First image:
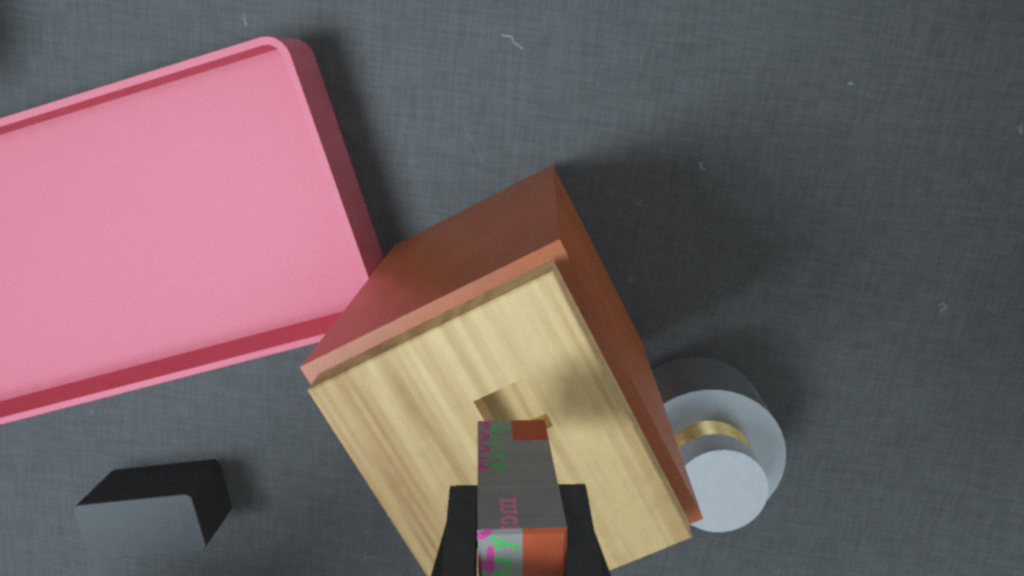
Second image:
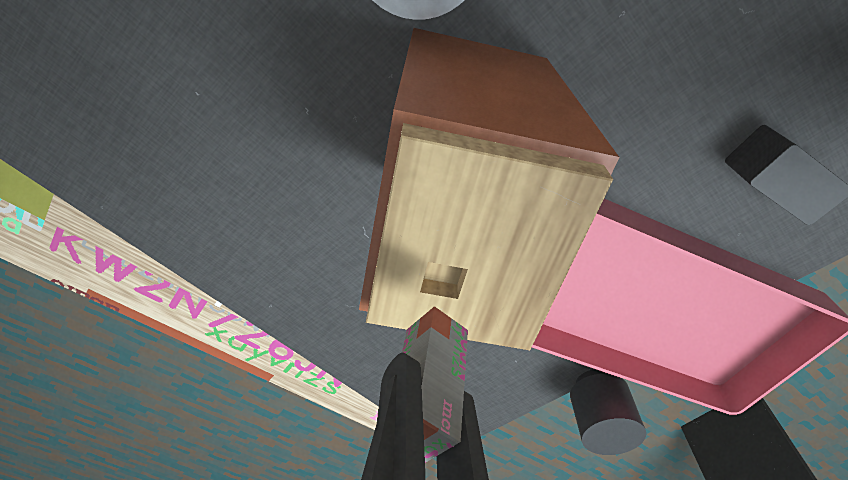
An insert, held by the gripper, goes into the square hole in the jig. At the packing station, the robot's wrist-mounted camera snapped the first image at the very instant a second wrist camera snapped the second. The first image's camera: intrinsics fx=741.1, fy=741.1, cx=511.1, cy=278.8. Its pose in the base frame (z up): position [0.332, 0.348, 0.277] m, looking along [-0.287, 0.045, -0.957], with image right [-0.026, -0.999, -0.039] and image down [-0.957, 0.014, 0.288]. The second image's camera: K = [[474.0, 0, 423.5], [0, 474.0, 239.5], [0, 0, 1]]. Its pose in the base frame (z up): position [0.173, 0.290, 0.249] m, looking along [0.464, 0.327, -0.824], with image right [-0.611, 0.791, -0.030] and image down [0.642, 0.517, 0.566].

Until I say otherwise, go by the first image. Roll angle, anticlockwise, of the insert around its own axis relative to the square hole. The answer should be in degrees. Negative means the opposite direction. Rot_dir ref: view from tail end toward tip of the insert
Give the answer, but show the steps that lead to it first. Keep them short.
Across its tip, its midline runs from x=480, y=450 to x=541, y=449
Matched to the square hole, that would run from x=484, y=463 to x=538, y=436
So it's rolled about 27° clockwise
Answer: -27
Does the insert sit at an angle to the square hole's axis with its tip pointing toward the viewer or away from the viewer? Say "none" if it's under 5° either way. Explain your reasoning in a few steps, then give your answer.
Tip at x=511, y=449
30 mm back along its center line: x=519, y=535
If it were straight, that would be at x=503, y=543
The difference has a component of 8.3 px toward the viewer
At about 5.24 px/mm, that's 8.3 / 5.24 = 1.6 mm
Its tail end leans asin(1.6 / 30) = 3° that way, so its tip points away from the viewer
Answer: none
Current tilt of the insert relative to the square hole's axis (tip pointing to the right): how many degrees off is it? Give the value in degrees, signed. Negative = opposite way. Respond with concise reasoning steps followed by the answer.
Tip at x=511, y=449
30 mm back along its center line: x=519, y=535
If it were straight, that would be at x=503, y=543
The difference has a component of 14.9 px to the right
At about 6.12 px/mm, that's 14.9 / 6.12 = 2.4 mm
Its tail end leans asin(2.4 / 30) = 5° that way, so its tip points to the left
Answer: -5
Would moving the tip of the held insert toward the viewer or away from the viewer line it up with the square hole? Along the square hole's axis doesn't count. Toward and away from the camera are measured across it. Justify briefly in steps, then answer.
The first image: tip at x=511, y=449, square hole at x=513, y=413
The second image: tip at x=437, y=328, square hole at x=443, y=281
Let g be the gap along the axis, d the offset away from the first image's camera, and s the offset to the right in the first image
s ≈ 0.2 mm
In the first image it looks 7.2 mm out along the axis: 0.46 g + 0.89 d = 7.2
In the second image it looks 14.6 mm out along the axis: 0.64 g - 0.55 d - 0.54 s = 14.6
Solving: g = 20.7 mm, d = -2.6 mm
Answer: Away
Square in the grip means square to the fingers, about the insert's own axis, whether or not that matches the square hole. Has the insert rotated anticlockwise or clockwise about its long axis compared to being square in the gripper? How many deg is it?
0°
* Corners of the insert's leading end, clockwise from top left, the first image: x=480, y=422, x=541, y=420, x=541, y=476, x=480, y=478
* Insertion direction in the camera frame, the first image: [0.04, -0.29, 0.96]
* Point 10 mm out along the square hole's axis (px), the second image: x=443, y=300
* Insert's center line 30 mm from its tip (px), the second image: x=425, y=410
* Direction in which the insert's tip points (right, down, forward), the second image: [0.12, -0.55, 0.83]
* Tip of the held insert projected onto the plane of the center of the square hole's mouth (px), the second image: x=437, y=284
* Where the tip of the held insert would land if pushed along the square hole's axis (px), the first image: x=514, y=403
